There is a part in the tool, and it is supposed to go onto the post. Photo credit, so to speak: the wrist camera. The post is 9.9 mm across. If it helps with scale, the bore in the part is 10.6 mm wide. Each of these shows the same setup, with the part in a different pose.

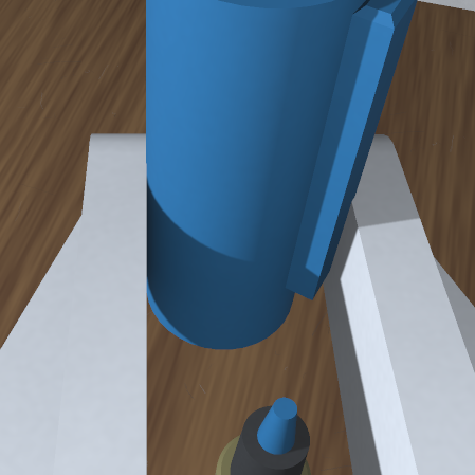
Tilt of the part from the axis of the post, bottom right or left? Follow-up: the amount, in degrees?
0°
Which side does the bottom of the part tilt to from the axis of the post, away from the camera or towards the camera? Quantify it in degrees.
0°
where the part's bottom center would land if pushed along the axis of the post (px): (203,406)

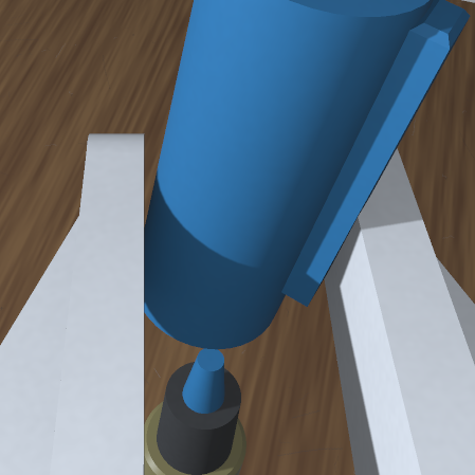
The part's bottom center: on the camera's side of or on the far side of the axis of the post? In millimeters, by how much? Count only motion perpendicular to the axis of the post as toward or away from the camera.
0 mm
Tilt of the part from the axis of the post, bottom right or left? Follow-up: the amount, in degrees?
left, 6°
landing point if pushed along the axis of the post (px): (195,352)
